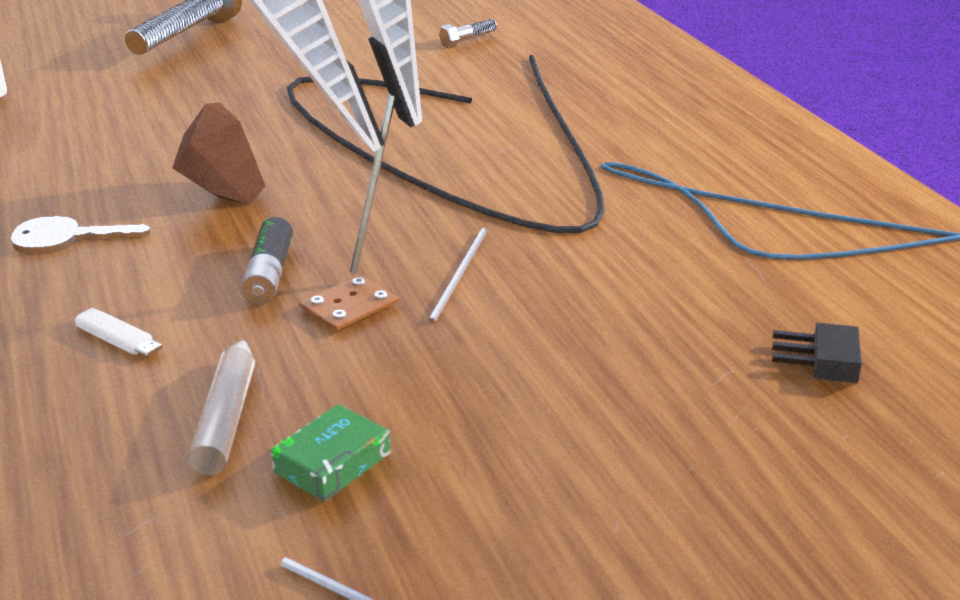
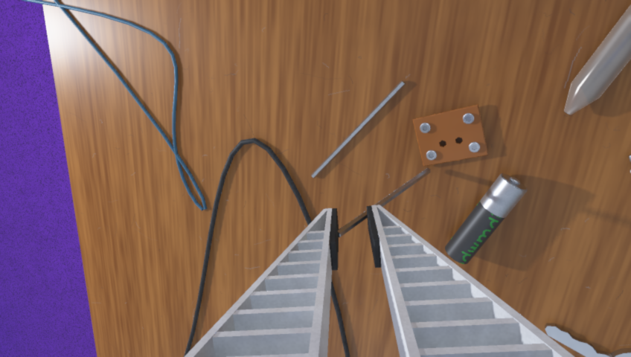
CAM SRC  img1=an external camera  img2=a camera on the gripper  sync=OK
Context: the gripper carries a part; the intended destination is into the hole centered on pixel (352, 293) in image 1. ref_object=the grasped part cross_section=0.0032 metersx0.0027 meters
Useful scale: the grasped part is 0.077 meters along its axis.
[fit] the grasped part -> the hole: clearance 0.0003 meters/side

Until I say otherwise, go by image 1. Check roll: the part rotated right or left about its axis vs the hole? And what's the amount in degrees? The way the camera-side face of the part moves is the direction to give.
Can't tell exactly from this view: somewhere between 43 degrees left and 4 degrees left. A closer look or another angle would help.
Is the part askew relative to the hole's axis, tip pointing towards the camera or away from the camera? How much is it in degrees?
towards, 13 degrees
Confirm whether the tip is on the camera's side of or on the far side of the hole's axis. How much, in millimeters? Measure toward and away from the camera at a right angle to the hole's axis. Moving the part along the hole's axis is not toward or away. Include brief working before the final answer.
Image 1: tip at (353, 272), hole at (352, 293)
Image 2: tip at (428, 170), hole at (442, 143)
Let g be the gap along the axis, d the offset away from image 1's camera, and s the offset to the right in image 1
s ≈ 0.9 mm
In image 1 it looks 8.8 mm out along the axis: 0.85 g + 0.52 d = 8.8
In image 2 it looks 15.6 mm out along the axis: 0.25 g + 0.97 d + 0.02 s = 15.6
Solving: g = 0.6 mm, d = 15.9 mm
Answer: far side, 15.9 mm
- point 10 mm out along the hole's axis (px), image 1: (351, 272)
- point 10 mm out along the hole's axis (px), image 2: (440, 148)
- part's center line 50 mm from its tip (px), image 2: (374, 208)
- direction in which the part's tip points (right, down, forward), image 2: [0.66, -0.35, 0.66]
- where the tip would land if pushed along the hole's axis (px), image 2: (428, 170)
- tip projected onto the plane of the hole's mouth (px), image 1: (353, 273)
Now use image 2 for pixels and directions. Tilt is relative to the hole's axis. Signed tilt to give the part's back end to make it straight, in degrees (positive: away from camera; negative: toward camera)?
-13°
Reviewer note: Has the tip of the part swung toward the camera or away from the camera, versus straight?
The tip has swung 13° toward the camera.
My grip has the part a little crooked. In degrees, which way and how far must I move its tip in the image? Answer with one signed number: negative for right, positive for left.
16°
